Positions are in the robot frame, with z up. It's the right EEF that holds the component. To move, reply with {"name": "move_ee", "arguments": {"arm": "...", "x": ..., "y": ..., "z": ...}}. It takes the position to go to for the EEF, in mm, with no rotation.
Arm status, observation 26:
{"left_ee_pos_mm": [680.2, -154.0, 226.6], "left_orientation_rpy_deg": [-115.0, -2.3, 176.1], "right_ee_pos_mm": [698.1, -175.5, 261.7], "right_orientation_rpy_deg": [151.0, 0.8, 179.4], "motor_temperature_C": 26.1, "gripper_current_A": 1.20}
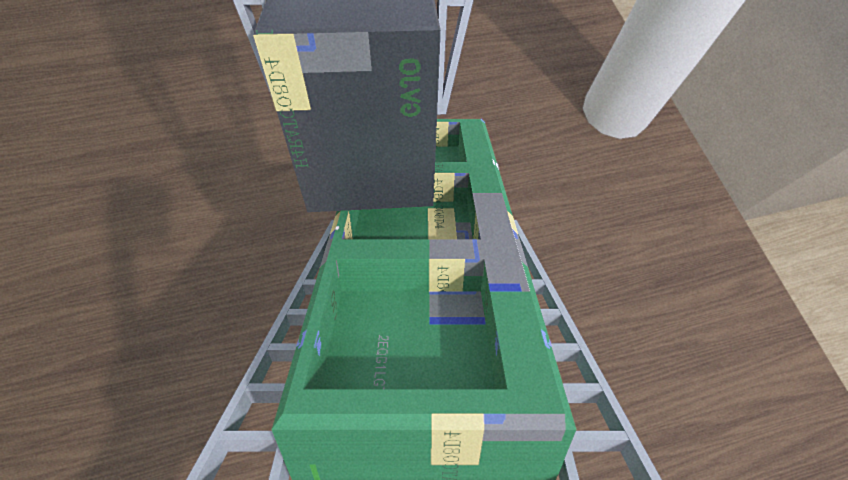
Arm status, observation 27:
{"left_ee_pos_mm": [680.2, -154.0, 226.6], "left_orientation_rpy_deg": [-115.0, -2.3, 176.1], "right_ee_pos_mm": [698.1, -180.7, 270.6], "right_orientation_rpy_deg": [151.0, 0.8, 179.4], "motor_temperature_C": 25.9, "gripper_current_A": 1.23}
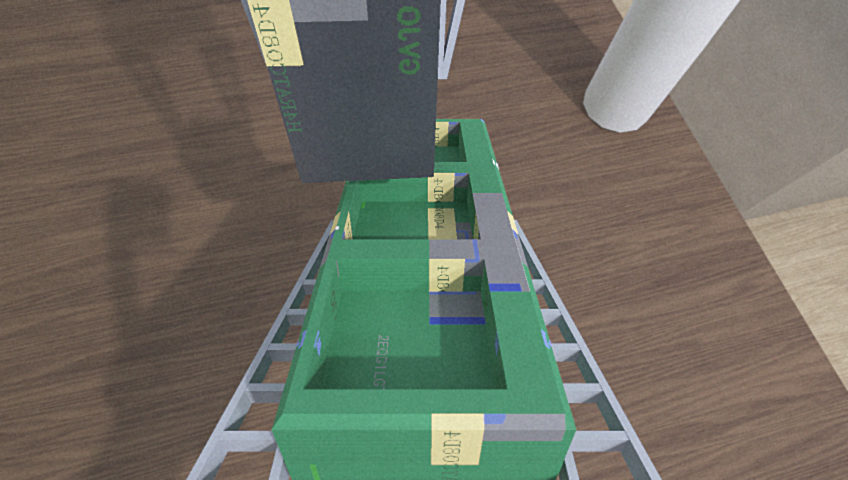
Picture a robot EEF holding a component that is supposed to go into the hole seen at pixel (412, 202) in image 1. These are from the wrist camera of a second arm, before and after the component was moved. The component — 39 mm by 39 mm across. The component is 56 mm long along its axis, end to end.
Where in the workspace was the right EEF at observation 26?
[698.1, -175.5, 261.7]

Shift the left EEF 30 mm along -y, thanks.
{"name": "move_ee", "arguments": {"arm": "left", "x": 680.2, "y": -184.0, "z": 226.6}}
